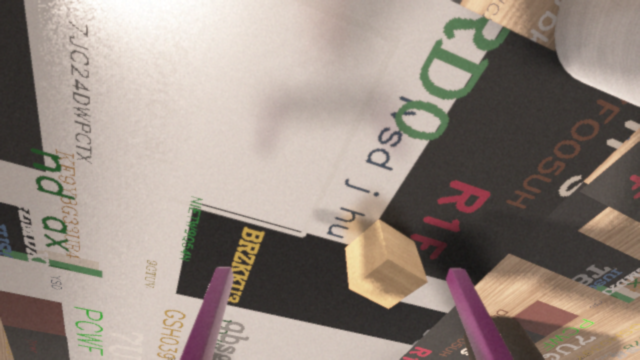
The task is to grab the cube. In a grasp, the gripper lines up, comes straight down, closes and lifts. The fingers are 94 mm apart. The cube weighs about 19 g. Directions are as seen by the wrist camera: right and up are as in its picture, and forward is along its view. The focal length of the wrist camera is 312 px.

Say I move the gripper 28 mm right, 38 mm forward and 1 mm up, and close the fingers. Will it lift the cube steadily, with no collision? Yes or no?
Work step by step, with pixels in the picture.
Open fingertips: (302, 251) and (470, 252)
Their height above the table: 23 mm
Way in: clear.
The fingers overlap it by 8 mm from their tips.
They only catch its edge, so the first finger pushes it aside.
Answer: No

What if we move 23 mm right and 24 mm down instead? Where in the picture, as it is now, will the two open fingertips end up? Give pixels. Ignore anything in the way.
(284, 327) and (499, 328)

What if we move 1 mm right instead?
(234, 272) and (449, 274)

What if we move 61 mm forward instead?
(259, 243) and (407, 244)

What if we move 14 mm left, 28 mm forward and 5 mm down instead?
(220, 266) and (398, 267)

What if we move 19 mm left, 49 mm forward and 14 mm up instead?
(223, 224) and (381, 225)

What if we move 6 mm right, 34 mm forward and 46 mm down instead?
(261, 337) and (433, 338)
